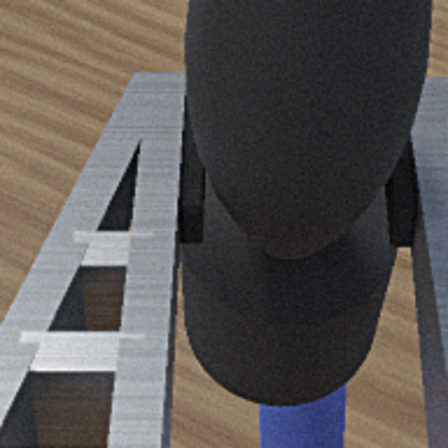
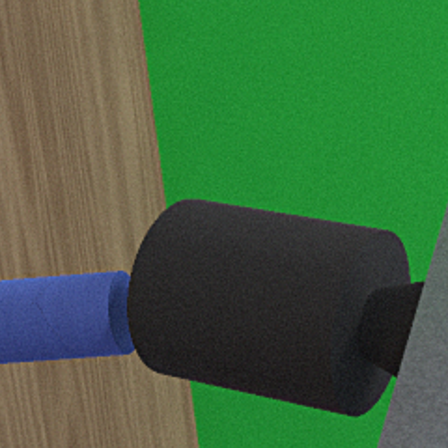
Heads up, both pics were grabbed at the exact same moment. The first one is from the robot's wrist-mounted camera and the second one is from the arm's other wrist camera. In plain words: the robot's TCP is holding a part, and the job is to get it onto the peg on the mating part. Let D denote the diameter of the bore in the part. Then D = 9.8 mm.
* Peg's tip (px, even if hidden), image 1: [302, 362]
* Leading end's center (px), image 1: [280, 313]
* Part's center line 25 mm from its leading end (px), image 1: [290, 208]
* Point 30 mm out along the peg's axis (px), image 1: [305, 148]
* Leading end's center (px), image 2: [179, 286]
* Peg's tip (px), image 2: [125, 312]
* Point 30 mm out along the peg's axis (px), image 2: [399, 291]
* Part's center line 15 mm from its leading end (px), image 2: [304, 310]
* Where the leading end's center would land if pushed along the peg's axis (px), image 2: [120, 290]
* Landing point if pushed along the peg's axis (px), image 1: [280, 354]

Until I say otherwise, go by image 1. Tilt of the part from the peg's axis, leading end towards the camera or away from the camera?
Away

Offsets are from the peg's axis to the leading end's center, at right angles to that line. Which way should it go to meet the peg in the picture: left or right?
Right

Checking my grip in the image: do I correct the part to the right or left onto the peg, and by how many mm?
Right, 2.3 mm

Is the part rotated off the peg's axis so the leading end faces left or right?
Left

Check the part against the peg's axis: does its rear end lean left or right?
Right

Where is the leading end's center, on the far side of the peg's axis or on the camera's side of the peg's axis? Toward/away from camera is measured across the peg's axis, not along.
Far side

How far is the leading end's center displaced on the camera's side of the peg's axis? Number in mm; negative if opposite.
-1.0
